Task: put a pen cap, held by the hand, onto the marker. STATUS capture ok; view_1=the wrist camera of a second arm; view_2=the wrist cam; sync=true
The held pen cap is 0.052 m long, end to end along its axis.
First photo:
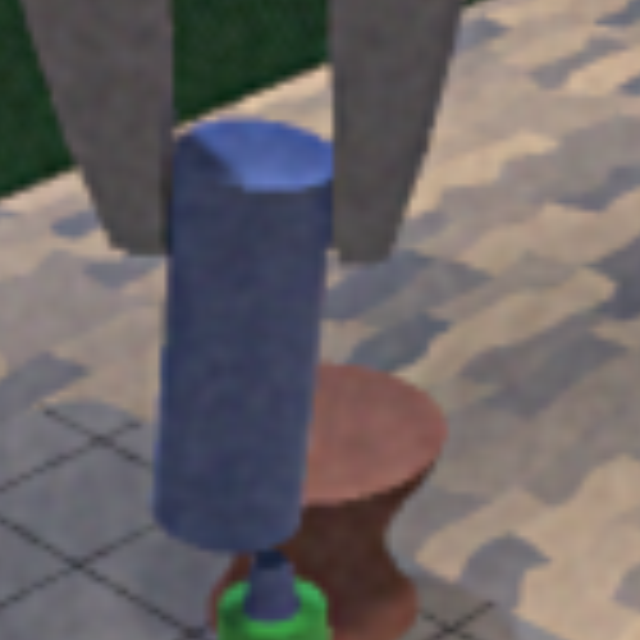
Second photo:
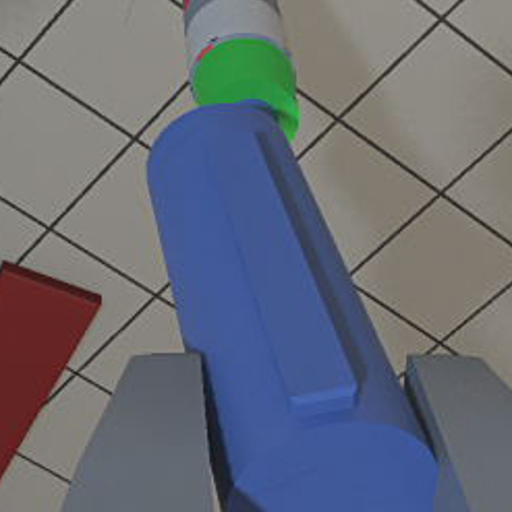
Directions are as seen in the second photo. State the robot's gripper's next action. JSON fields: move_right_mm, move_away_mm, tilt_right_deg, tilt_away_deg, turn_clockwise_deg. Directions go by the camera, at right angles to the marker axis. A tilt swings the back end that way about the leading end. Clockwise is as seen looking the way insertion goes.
{"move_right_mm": 5.4, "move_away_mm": 2.8, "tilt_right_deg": -7, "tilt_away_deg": -2, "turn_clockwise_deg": 0}
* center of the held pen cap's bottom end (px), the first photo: [226, 512]
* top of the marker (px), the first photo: [269, 559]
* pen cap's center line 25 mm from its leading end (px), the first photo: [241, 346]
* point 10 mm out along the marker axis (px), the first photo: [266, 495]
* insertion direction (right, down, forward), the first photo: [0.00, 0.85, 0.53]
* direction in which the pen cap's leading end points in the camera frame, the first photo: [-0.13, 0.83, 0.54]
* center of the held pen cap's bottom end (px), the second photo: [218, 164]
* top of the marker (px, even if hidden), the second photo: [255, 150]
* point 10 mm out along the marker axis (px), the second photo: [263, 194]
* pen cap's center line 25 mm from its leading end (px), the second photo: [262, 294]
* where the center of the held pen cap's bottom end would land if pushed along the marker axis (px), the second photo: [215, 139]
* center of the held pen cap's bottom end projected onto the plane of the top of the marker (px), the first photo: [228, 549]
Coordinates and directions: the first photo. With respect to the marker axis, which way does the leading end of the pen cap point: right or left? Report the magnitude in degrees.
7 degrees left
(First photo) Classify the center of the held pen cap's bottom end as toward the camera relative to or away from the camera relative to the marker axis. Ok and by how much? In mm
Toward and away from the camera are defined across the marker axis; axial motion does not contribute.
3 mm away
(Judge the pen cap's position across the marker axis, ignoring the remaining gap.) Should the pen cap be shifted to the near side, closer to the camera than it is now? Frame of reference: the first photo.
Yes
